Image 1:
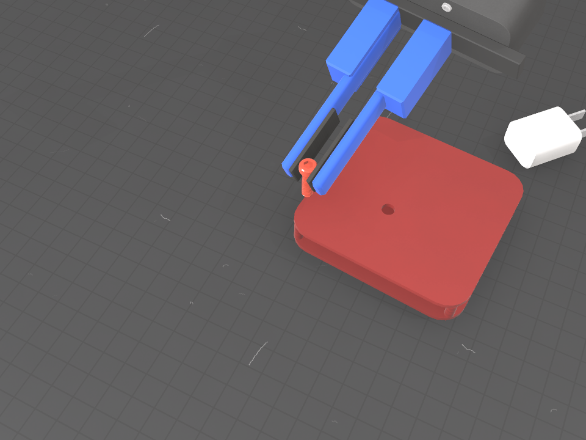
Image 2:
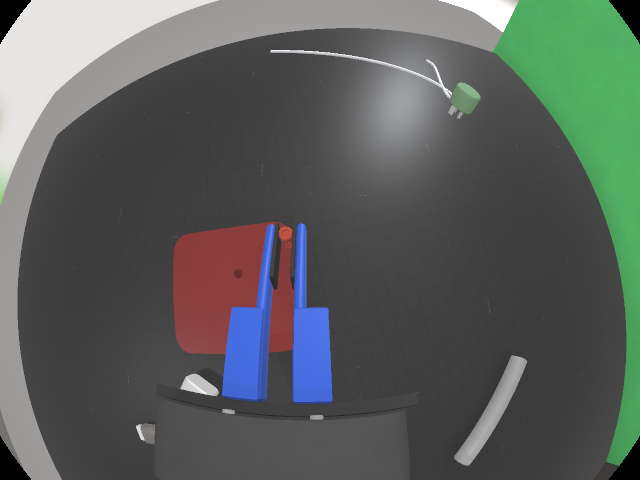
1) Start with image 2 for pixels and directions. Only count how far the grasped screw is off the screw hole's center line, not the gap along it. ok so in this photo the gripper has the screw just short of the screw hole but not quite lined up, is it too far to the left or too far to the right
too far to the right
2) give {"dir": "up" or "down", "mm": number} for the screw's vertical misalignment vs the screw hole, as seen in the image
{"dir": "up", "mm": 21.1}
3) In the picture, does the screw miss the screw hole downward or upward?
It misses upward in the picture.
